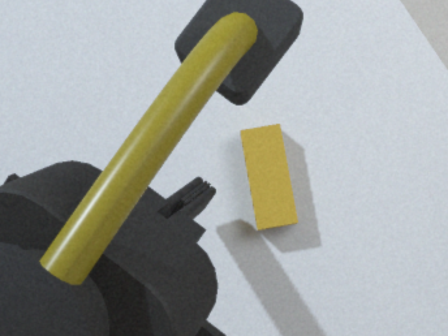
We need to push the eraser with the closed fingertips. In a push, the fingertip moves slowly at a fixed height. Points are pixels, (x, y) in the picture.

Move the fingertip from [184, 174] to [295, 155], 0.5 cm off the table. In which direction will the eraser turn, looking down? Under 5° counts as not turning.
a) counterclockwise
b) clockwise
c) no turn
b

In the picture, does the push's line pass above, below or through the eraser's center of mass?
Above it

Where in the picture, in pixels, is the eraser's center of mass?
[268, 177]

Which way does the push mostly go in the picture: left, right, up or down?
right
